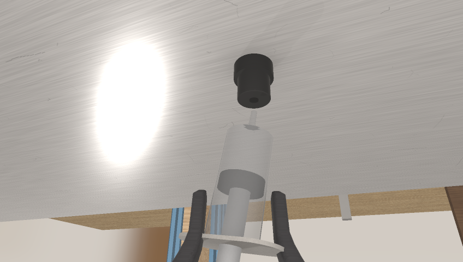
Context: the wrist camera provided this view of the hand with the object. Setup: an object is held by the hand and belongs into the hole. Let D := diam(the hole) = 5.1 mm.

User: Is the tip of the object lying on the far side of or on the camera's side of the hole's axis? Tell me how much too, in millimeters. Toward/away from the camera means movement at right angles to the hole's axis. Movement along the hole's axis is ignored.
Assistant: 3.2 mm to the far side
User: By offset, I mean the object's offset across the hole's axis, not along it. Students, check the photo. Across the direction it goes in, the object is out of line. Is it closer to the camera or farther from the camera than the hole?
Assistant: Farther
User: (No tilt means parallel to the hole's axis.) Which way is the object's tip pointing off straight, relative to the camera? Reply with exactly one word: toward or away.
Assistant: away
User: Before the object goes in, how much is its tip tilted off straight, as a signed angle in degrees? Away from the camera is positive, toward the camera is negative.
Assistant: +3°
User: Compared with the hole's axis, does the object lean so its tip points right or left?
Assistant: Right
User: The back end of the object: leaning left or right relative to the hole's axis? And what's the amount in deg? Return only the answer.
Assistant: 9 degrees left
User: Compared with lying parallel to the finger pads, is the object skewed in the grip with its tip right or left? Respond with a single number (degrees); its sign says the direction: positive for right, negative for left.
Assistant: +9
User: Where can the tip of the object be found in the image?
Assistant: (254, 111)
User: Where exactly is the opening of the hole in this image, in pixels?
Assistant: (254, 100)
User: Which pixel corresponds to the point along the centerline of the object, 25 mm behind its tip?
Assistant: (246, 156)
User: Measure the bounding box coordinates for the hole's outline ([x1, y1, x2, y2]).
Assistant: [248, 97, 259, 102]
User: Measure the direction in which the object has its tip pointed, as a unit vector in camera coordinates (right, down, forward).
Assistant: [0.18, -0.86, 0.48]
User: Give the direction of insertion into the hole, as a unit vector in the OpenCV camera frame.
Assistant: [0.02, -0.89, 0.46]
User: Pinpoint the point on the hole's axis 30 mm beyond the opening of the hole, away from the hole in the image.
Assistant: (255, 155)
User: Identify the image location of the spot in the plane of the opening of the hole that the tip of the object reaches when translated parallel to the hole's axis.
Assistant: (253, 103)
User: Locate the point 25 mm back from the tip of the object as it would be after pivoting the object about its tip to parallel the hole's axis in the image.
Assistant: (254, 157)
